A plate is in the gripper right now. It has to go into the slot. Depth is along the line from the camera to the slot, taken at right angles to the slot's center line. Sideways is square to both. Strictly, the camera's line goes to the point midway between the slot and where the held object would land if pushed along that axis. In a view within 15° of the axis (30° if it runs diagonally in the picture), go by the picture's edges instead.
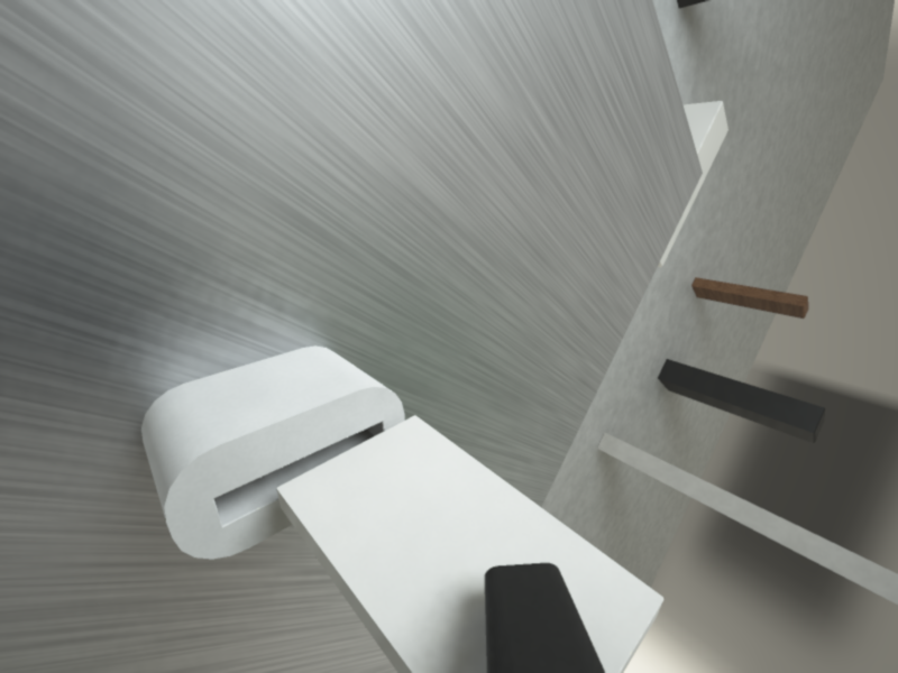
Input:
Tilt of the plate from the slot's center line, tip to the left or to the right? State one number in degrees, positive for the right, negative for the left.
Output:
-1

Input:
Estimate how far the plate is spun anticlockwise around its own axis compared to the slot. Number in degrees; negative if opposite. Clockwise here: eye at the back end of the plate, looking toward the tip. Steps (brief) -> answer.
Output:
Across its tip, its midline runs from (278, 497) to (414, 423)
Matched to the slot, that would run from (278, 497) to (414, 423)
So it's rolled about 0°
Answer: 0

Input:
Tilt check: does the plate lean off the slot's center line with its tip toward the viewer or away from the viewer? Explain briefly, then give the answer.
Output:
If it were straight, the plate would be seen about 43° from end-on
It's seen about 49° from end-on
Its back end leans 49 - 43 = 6° away from the viewer, so its tip points toward the viewer
Answer: Toward

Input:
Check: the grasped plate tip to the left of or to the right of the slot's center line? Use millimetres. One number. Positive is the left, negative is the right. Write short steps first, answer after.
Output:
Tip at (354, 456), slot at (311, 468)
Gap along the axis ≈ 1.3 mm
Pushed straight in, it lands at (351, 453)
Its miss has a component of 39.9 px to the right
Scale that way ≈ 4.67 px/mm
Offset = 39.9 / 4.67 = 8.5 mm
Answer: -8.5

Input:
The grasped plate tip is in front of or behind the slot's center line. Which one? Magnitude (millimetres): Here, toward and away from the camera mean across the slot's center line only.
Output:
5.2 mm behind

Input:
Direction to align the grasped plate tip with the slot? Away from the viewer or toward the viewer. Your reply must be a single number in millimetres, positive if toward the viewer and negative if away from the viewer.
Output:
5.2

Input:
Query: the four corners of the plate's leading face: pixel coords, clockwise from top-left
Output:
(276, 487), (414, 414), (414, 432), (280, 506)

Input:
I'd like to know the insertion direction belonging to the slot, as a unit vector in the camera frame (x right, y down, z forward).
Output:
[-0.65, -0.28, 0.71]

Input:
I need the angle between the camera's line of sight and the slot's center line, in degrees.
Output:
41

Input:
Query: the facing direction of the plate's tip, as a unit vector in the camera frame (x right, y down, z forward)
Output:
[-0.69, -0.35, 0.64]
